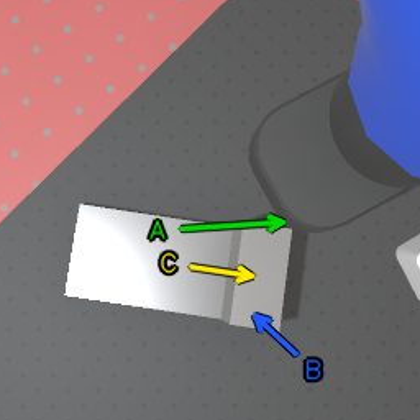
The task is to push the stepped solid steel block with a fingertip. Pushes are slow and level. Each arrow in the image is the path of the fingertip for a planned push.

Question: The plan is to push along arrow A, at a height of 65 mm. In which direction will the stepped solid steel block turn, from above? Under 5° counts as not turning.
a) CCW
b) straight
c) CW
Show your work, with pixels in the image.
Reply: The push goes from (181, 228) to (282, 222).
In the image, it goes mostly right.
The center of mass is at (205, 269). Projected to the push's height, it's at (210, 268).
The push's line passes above the center of mass.
Pushing right, above the center of mass, turns it clockwise.
Answer: c
